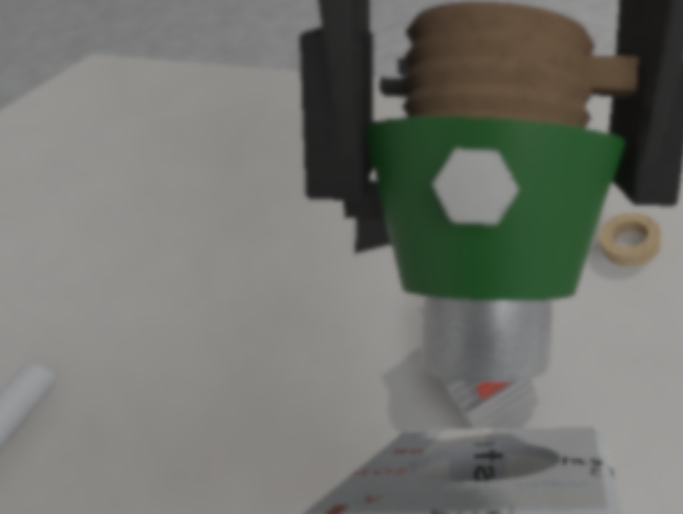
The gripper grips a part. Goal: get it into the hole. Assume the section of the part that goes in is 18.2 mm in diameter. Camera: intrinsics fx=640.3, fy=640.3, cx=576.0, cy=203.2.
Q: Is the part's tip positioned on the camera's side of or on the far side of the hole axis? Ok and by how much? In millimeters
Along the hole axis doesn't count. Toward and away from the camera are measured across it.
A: camera's side, 0.1 mm
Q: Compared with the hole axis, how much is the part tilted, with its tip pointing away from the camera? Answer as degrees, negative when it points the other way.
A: 6.3
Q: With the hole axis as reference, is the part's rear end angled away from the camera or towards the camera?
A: towards
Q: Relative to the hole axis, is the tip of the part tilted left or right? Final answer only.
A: left
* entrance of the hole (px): (486, 459)
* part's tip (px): (486, 367)
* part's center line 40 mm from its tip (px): (499, 87)
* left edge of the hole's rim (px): (409, 463)
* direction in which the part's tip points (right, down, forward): [-0.04, 1.00, -0.04]
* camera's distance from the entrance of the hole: 9.7 cm
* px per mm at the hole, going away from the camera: 1.8
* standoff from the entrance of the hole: 12.6 mm
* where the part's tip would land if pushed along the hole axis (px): (486, 460)
